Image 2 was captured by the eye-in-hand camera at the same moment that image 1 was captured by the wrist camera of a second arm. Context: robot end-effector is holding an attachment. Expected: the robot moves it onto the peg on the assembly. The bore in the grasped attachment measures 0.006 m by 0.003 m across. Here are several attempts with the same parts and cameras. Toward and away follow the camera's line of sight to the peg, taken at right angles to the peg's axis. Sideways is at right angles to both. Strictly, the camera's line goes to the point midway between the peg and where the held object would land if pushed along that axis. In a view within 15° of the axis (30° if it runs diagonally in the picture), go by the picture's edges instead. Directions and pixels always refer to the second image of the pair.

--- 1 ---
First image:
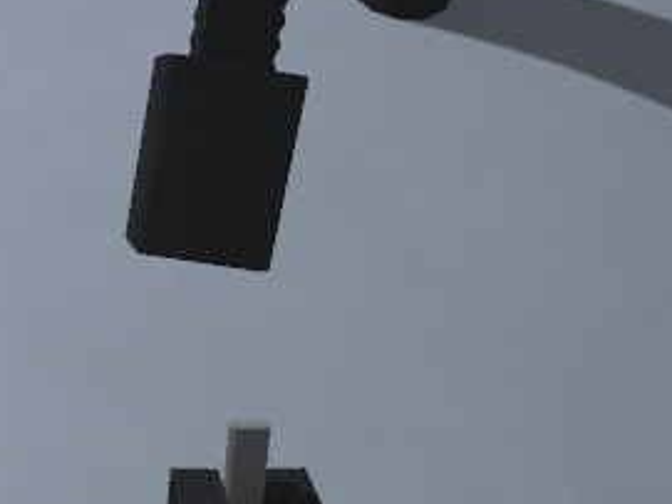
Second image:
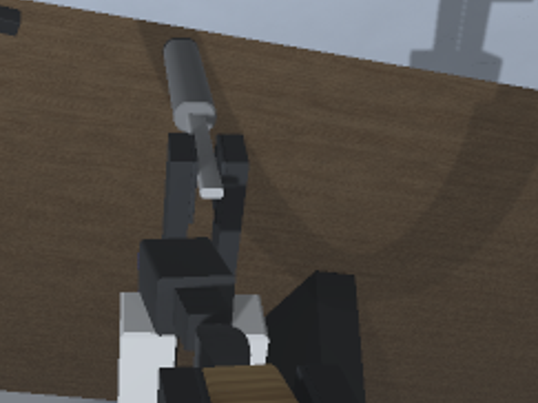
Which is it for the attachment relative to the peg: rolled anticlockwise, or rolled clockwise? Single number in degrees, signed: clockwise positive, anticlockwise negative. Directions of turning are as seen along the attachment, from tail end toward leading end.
0.0

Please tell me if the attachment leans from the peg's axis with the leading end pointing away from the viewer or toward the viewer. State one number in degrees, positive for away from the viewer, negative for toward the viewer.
+3.9

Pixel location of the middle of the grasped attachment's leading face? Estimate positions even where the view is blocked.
[173, 264]

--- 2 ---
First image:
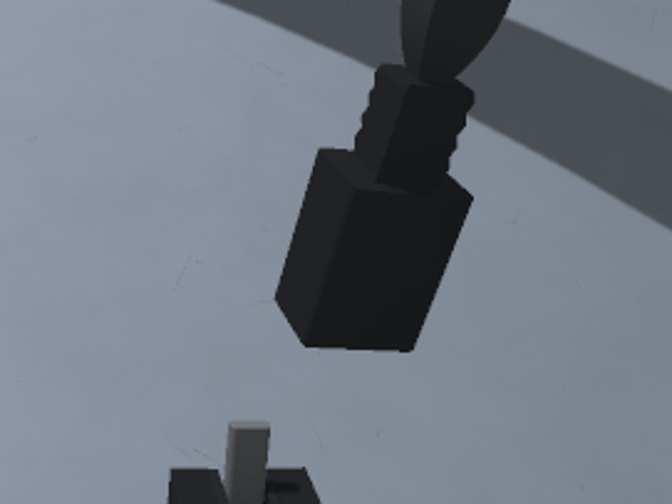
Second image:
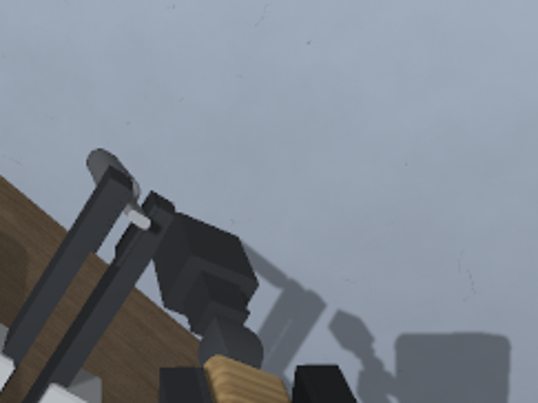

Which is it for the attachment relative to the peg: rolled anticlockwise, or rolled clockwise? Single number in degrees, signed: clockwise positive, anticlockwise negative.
-7.1

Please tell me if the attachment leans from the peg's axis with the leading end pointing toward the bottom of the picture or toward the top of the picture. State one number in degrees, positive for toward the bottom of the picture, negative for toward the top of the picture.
-14.4

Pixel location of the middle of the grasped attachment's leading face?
[195, 248]

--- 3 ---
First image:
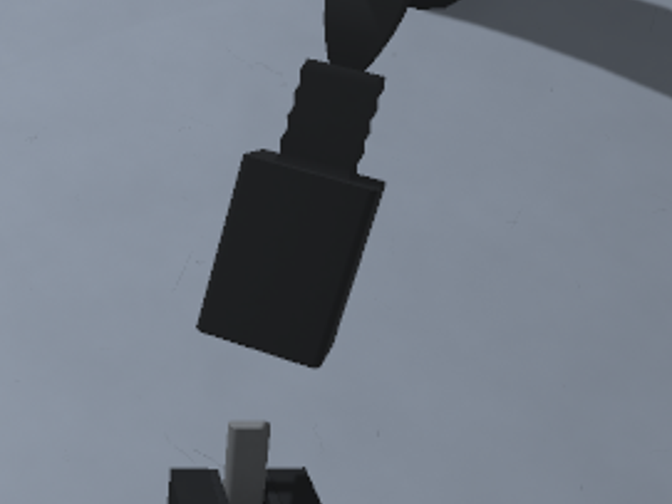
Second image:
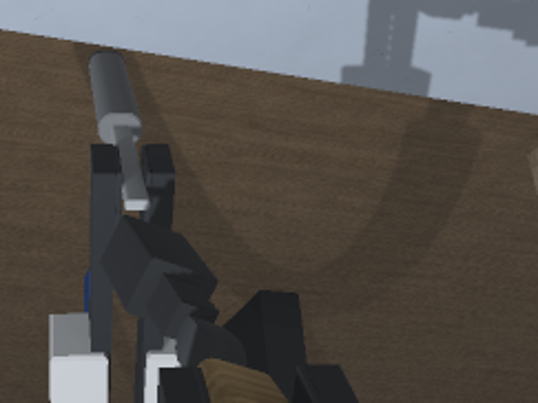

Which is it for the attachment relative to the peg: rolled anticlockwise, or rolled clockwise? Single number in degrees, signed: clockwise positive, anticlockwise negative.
+24.8

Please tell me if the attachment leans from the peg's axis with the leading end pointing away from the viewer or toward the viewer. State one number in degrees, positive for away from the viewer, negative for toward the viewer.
-2.8

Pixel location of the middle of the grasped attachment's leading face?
[141, 249]

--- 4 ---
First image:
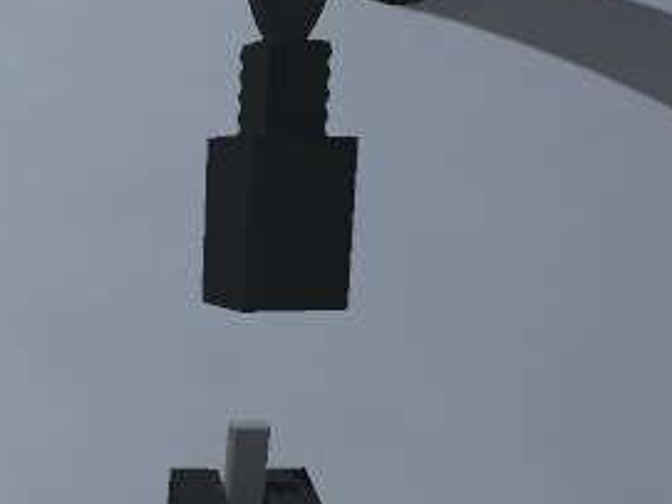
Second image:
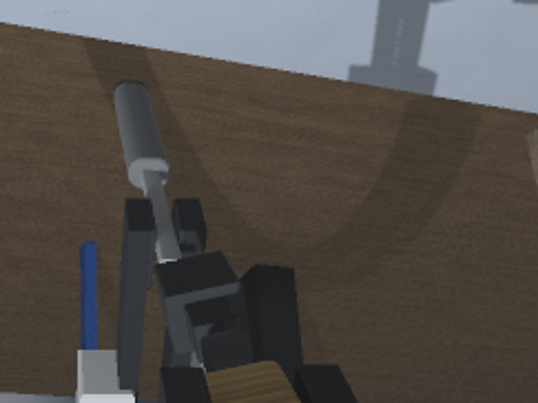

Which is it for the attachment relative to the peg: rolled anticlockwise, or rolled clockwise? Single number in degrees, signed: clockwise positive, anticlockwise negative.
-12.9

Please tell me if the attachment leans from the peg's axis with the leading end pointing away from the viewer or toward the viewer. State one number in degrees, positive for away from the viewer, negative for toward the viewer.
+10.3

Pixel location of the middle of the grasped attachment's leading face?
[192, 283]

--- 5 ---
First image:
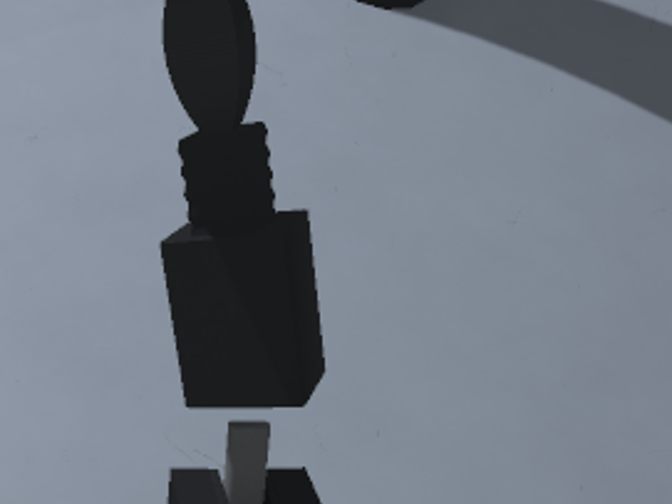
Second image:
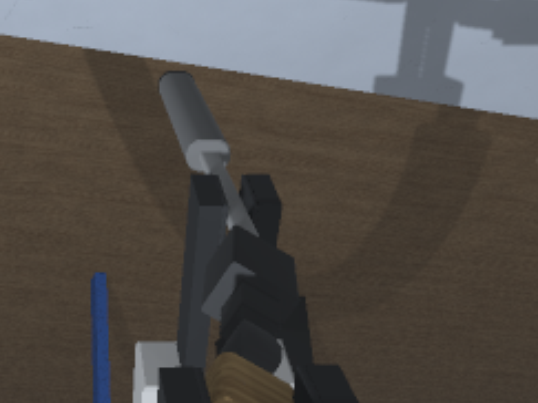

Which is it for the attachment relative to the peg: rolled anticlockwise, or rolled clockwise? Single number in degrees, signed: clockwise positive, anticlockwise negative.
+27.7

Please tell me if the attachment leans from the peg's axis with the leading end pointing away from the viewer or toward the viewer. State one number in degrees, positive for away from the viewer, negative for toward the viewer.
+8.1

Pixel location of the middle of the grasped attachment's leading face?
[249, 263]

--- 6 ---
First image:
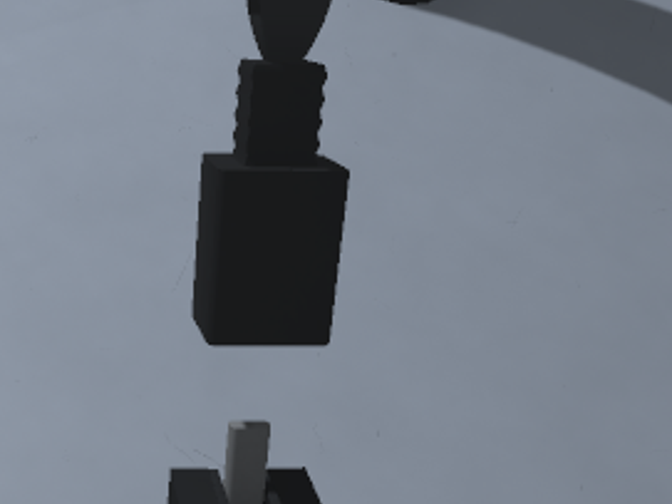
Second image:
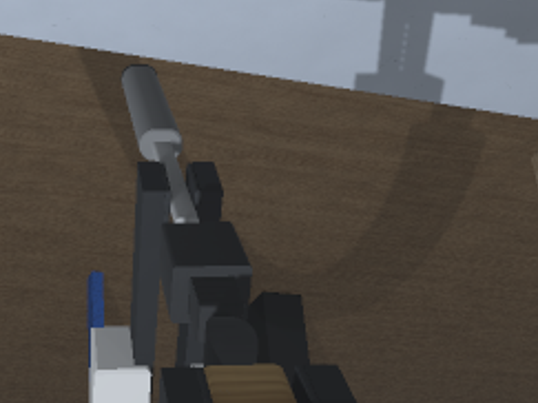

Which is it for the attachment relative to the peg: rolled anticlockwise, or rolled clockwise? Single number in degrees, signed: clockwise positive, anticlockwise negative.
0.0

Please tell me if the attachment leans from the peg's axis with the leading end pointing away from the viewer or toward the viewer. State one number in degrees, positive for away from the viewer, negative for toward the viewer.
0.0

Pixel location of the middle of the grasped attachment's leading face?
[195, 248]
